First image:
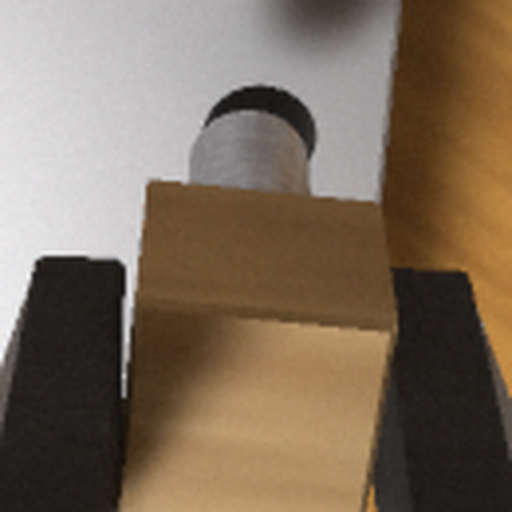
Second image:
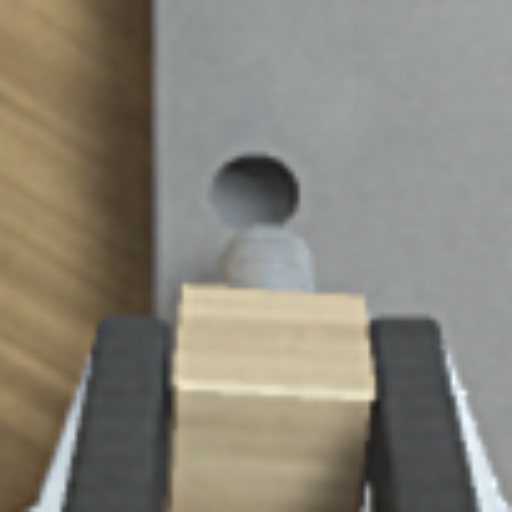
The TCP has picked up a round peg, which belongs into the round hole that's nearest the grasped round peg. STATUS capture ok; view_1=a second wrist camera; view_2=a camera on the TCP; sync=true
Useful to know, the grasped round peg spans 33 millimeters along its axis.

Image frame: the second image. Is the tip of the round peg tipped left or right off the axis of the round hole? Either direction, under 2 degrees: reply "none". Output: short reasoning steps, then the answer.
Tip at (265, 262)
30 mm back along its center line: (267, 449)
If it were straight, that would be at (267, 449)
The difference has a component of 0.0 px left
At about 11.58 px/mm, that's 0.0 / 11.58 = 0.0 mm
Its back end leans asin(0.0 / 30) = 0° that way
Answer: none

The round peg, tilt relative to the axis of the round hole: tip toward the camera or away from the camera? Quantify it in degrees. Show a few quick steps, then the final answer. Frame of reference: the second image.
Tip at (265, 262)
30 mm back along its center line: (267, 449)
If it were straight, that would be at (267, 449)
The difference has a component of 0.0 px toward the camera
At about 9.69 px/mm, that's 0.0 / 9.69 = 0.0 mm
Its back end leans asin(0.0 / 30) = 0° that way
Answer: 0 degrees

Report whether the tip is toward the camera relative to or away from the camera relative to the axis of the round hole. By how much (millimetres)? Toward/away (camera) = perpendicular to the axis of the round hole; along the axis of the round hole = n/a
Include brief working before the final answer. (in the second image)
The second image: tip at (265, 262), round hole at (255, 194)
The first image: tip at (248, 159), round hole at (259, 136)
Let g be the gap along the axis, d the offset away from the second image's camera, and s the offset to the right in the second image
s ≈ 1.2 mm
In the second image it looks 7.2 mm out along the axis: 0.48 g + 0.88 d - 0.01 s = 7.2
In the first image it looks 1.8 mm out along the axis: 0.5 g - 0.87 d - 0.06 s = 1.8
Solving: g = 9.2 mm, d = 3.2 mm
Answer: away, 3.2 mm

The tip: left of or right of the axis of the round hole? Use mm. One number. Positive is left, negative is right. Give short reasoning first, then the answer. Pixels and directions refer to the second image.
Tip at (265, 262), round hole at (255, 194)
Gap along the axis ≈ 9.3 mm
Pushed straight in, it lands at (265, 218)
Its miss has a component of 10.3 px right
Scale that way ≈ 8.74 px/mm
Offset = 10.3 / 8.74 = 1.2 mm
Answer: -1.2
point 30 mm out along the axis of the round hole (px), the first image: (265, 346)
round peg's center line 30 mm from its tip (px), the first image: (251, 392)
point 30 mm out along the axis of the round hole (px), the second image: (254, 353)
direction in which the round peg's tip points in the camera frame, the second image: [0.00, -0.30, 0.95]
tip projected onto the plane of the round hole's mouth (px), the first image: (248, 105)

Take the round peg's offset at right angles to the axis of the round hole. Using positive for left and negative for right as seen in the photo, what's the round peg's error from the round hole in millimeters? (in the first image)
+1.0 mm
